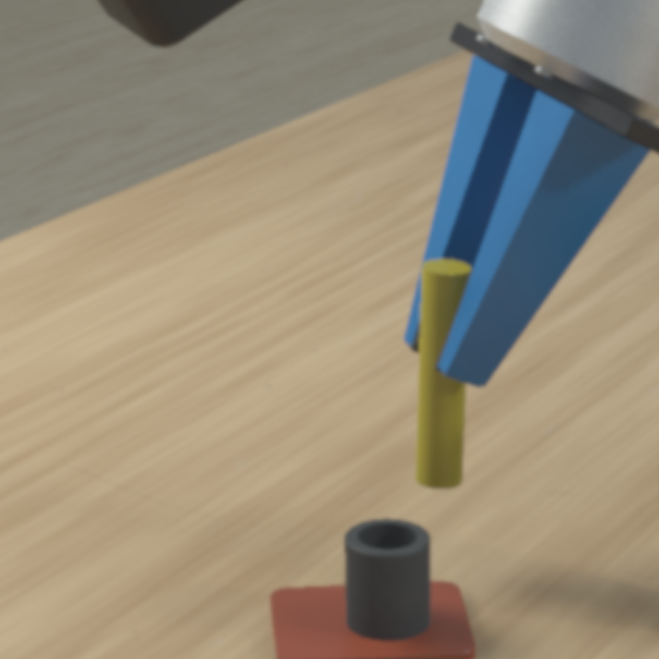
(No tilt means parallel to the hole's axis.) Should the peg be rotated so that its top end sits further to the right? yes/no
no
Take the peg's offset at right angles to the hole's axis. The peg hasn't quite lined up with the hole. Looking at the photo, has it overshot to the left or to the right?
It has overshot to the right.
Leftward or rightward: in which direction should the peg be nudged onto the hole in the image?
Leftward
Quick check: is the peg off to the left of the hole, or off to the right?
It's off to the right.
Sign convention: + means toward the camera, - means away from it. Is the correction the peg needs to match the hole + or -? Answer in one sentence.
The correction is +.
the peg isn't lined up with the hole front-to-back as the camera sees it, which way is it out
back, away from the camera
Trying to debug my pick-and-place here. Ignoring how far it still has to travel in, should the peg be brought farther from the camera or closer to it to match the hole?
Closer
